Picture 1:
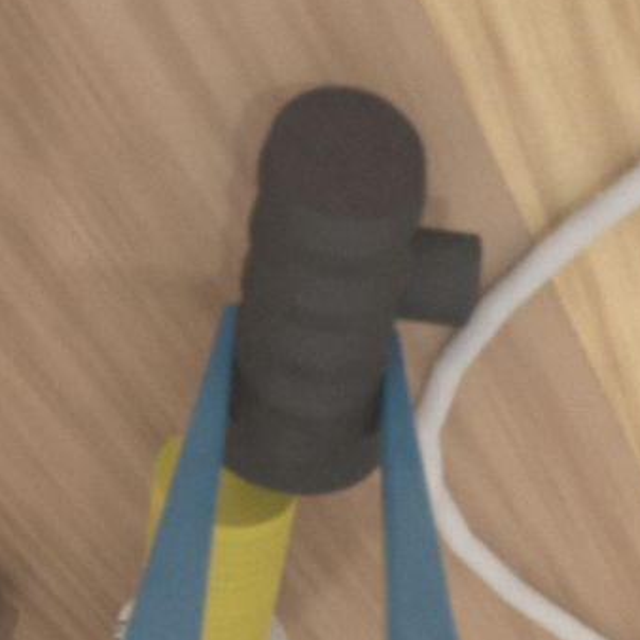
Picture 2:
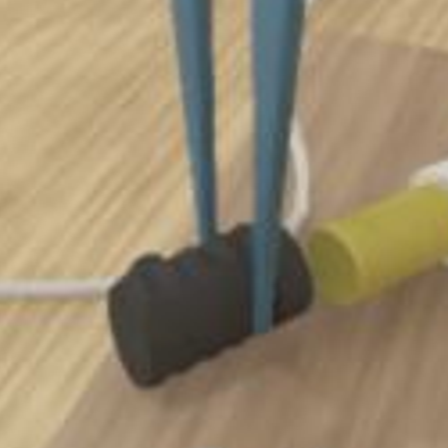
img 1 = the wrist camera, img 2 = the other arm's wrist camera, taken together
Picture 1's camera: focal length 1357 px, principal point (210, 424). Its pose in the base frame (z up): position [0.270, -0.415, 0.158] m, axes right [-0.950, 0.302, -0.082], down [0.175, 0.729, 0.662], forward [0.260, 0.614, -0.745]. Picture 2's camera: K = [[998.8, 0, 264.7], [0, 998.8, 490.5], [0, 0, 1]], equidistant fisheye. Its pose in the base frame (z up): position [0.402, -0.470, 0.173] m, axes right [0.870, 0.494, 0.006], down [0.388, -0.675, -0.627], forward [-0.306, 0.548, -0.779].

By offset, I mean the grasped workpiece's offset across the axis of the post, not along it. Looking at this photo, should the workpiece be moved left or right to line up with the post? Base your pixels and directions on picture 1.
It should be moved left.

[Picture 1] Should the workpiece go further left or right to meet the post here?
left

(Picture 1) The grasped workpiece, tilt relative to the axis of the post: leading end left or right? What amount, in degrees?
0°
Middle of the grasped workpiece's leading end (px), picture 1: (292, 429)
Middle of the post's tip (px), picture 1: (226, 474)
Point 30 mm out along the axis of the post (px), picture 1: (252, 309)
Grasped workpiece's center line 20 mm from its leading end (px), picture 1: (314, 315)
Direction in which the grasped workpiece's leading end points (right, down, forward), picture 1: [-0.10, 0.74, 0.67]
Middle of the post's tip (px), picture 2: (333, 267)
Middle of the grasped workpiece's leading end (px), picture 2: (281, 266)
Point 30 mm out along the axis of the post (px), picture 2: (235, 313)
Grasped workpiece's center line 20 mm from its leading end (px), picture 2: (215, 296)
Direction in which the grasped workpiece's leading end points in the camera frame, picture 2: [0.80, -0.46, 0.38]
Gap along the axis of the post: 10.3 mm
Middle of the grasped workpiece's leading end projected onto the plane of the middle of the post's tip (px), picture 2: (313, 251)
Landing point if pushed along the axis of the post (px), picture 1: (281, 482)

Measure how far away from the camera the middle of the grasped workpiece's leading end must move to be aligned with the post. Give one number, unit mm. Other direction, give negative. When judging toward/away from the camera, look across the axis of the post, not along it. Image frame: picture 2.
-5.5

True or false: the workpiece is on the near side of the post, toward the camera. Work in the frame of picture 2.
False

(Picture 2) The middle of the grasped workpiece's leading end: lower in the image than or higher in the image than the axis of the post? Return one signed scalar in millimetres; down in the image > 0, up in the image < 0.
-5.8
